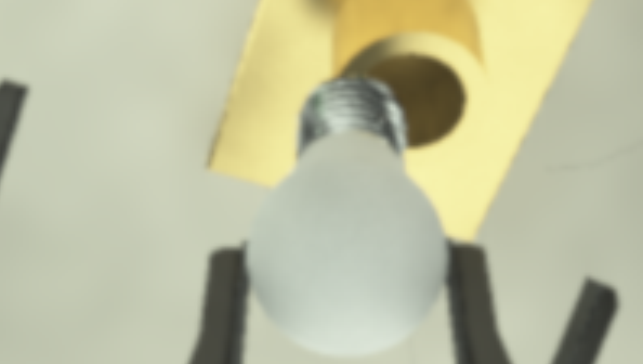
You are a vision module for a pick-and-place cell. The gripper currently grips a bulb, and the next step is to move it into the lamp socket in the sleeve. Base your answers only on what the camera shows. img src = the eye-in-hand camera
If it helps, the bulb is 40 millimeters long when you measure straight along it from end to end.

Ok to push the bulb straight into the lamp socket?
No. Shift the bulb 7.8 mm right and 1.0 mm closer to the camera. Then push it straight in.
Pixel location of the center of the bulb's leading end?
[351, 119]
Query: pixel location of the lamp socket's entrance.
[410, 102]
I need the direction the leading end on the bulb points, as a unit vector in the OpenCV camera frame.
[0.04, -0.65, 0.75]
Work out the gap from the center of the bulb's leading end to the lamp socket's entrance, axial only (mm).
1.6
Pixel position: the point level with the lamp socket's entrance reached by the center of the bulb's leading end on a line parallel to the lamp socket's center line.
[351, 112]
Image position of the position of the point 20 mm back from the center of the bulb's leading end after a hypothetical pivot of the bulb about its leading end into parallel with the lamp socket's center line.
[353, 210]
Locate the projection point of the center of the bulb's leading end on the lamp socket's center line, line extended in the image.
[411, 109]
